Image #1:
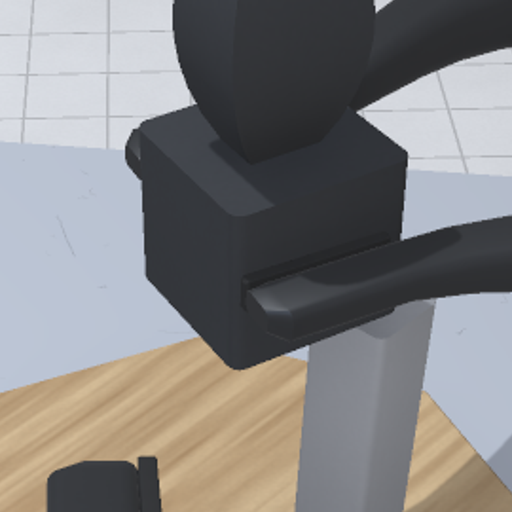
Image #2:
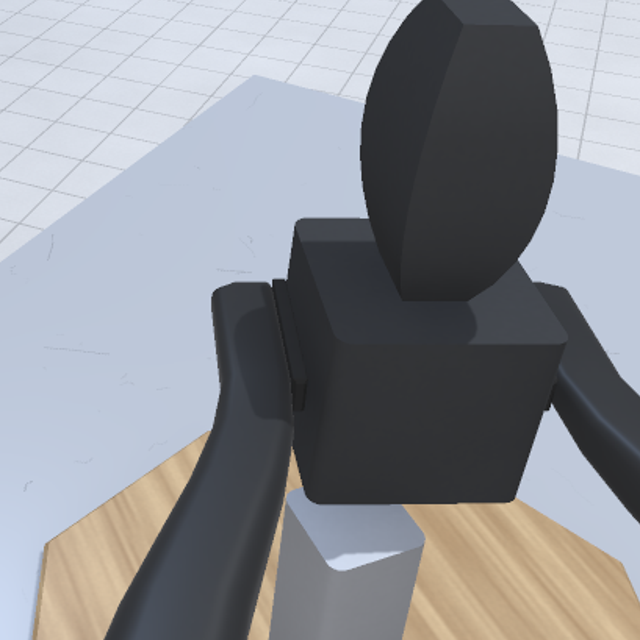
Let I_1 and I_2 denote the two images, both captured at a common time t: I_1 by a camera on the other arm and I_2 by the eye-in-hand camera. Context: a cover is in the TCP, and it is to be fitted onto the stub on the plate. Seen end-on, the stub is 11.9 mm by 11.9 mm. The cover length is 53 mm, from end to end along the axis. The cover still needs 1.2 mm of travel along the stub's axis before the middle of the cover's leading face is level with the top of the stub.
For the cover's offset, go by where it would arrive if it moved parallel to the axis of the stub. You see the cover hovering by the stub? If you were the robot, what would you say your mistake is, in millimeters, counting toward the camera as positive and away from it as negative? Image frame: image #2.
-13.6 mm

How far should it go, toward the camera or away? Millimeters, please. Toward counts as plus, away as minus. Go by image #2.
+13.6 mm

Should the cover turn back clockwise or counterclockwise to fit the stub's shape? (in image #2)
counterclockwise

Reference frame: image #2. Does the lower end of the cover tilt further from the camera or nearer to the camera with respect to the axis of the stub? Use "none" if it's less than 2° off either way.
none

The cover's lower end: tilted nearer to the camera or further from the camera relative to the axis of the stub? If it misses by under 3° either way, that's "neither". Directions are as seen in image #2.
neither

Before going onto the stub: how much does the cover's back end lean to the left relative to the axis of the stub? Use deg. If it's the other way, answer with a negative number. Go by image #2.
-1.6

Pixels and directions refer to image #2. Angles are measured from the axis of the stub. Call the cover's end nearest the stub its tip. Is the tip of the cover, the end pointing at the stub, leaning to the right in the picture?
No

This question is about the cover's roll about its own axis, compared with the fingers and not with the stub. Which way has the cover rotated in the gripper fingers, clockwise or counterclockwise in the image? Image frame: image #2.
Counterclockwise

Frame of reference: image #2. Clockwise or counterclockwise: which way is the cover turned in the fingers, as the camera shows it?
counterclockwise

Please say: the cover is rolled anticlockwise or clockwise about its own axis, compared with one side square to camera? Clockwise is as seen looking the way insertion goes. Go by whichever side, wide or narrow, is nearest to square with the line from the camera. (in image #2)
Anticlockwise

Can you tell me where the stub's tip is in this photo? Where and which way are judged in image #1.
(374, 299)

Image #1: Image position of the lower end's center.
(267, 292)

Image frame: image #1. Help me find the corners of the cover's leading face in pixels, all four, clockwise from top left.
(140, 273), (296, 218), (400, 312), (234, 375)

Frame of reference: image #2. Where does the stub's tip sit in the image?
(354, 517)

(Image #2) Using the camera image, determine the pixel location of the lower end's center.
(386, 430)

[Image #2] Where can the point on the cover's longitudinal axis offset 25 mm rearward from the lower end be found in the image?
(425, 257)

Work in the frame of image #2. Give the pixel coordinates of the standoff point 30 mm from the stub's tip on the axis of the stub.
(392, 300)

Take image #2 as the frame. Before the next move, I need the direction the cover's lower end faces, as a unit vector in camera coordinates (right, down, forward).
[-0.04, 0.85, 0.53]

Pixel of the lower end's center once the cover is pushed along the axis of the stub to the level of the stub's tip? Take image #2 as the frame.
(384, 438)

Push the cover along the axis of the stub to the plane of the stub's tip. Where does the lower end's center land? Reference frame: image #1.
(266, 299)

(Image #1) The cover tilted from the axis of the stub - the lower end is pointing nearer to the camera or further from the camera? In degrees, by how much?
1.2° nearer

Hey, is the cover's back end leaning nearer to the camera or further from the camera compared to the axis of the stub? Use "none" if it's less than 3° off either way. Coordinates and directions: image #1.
none
